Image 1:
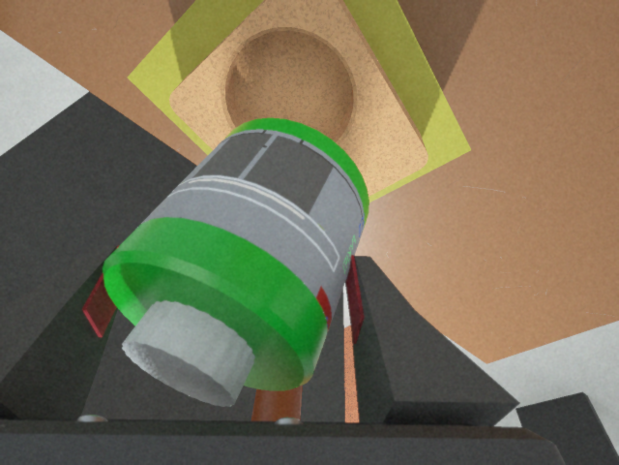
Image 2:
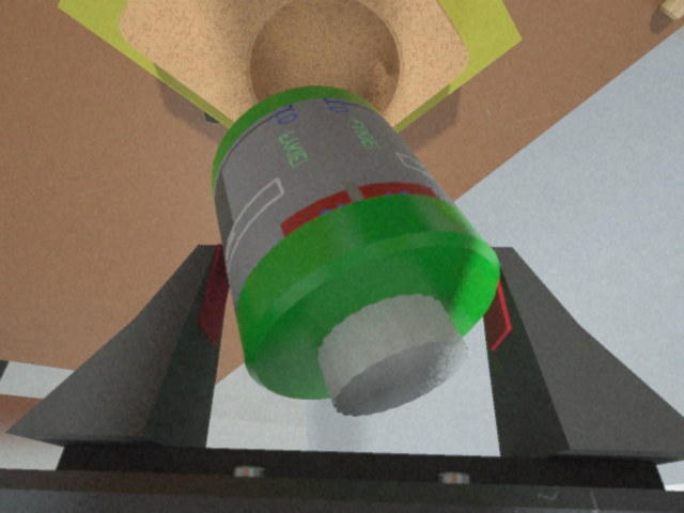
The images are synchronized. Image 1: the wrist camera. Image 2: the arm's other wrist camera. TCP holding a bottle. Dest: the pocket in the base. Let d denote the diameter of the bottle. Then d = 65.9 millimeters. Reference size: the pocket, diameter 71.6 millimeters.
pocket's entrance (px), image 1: [288, 104]
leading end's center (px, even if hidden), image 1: [291, 191]
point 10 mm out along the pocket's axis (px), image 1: [286, 112]
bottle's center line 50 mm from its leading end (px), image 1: [233, 285]
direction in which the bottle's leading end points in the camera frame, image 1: [0.34, -0.69, 0.64]
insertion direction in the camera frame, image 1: [0.07, -0.68, 0.73]
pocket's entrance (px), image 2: [325, 81]
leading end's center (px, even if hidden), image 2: [306, 176]
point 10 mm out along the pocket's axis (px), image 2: [326, 92]
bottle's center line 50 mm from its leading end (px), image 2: [355, 280]
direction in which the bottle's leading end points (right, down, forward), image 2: [-0.32, -0.71, 0.62]
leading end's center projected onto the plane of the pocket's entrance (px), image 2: [306, 71]
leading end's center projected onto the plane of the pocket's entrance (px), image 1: [303, 115]

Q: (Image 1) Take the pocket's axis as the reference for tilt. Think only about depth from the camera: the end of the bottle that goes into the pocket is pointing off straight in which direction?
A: Toward the camera

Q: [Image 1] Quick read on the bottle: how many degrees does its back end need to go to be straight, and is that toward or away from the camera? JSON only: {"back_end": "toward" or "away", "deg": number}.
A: {"back_end": "toward", "deg": 7}

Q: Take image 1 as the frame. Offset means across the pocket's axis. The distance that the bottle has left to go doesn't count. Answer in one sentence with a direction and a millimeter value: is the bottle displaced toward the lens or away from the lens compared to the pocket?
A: It is displaced 4 mm away from the lens.

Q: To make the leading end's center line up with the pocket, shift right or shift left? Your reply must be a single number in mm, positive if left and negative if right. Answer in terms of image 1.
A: 10

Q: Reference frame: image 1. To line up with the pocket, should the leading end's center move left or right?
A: left

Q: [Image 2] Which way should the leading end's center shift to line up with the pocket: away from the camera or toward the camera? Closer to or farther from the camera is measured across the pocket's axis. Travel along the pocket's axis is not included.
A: away
